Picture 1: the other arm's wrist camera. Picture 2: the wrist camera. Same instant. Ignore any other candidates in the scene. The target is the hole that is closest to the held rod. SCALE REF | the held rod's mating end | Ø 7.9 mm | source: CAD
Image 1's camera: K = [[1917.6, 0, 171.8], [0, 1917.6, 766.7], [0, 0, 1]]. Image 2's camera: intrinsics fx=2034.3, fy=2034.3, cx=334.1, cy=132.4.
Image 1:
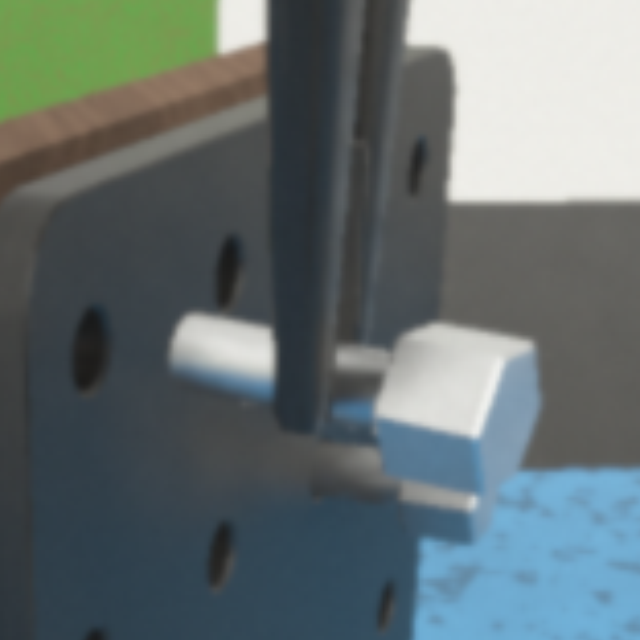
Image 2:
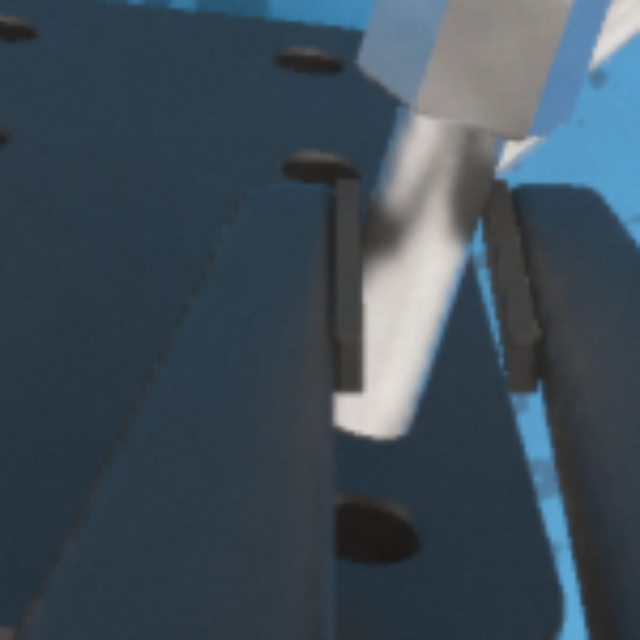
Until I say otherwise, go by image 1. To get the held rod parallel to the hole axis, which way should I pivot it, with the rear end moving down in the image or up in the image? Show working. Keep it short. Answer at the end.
Tip at [183, 350]
30 mm back along its center line: [442, 406]
If it were straight, that would be at [460, 387]
The difference has a component of 21.1 px down in the image
At about 10.35 px/mm, that's 21.1 / 10.35 = 2.0 mm
Its rear end leans asin(2.0 / 30) = 4° that way, so its tip points up in the image
Answer: Up

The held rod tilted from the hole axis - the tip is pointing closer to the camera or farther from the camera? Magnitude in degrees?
8° farther

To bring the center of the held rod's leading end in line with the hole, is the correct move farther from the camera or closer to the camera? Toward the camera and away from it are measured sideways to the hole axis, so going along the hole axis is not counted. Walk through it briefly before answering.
Image 1: tip at [183, 350], hole at [92, 351]
Image 2: tip at [357, 419], hole at [363, 528]
Let g be the gap along the axis, d the offset away from image 1's camera, and s the offset downward in image 1
s ≈ -1.4 mm
In image 1 it looks 9.5 mm out along the axis: 0.91 g + 0.42 d = 9.5
In image 2 it looks -1.7 mm across the axis (right is positive): -0.99 d + 0.15 s = -1.7
Solving: g = 9.7 mm, d = 1.5 mm
Answer: Closer

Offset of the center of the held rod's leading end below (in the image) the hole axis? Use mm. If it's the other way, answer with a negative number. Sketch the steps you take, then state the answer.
Tip at [183, 350], hole at [92, 351]
Gap along the axis ≈ 9.8 mm
Pushed straight in, it lands at [99, 339]
Its miss has a component of 13.1 px up in the image
Scale that way ≈ 9.59 px/mm
Offset = 13.1 / 9.59 = 1.4 mm
Answer: -1.4
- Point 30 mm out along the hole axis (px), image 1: [360, 387]
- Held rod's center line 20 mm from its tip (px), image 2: [436, 176]
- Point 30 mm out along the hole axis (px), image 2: [418, 167]
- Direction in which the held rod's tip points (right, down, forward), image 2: [-0.28, 0.91, 0.31]
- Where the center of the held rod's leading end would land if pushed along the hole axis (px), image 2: [340, 532]

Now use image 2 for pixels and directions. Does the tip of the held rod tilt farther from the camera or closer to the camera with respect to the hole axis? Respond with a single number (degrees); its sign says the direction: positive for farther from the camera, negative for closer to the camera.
-3
